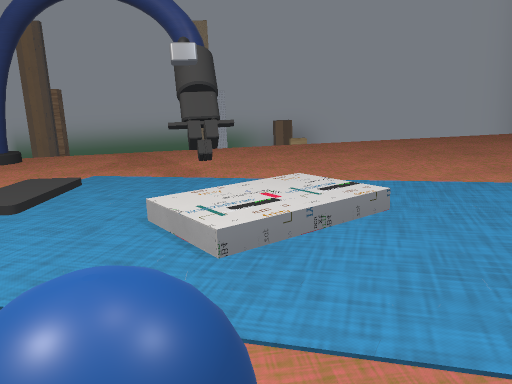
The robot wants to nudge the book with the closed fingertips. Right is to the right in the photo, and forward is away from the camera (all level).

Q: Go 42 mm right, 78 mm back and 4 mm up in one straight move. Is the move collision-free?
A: Yes
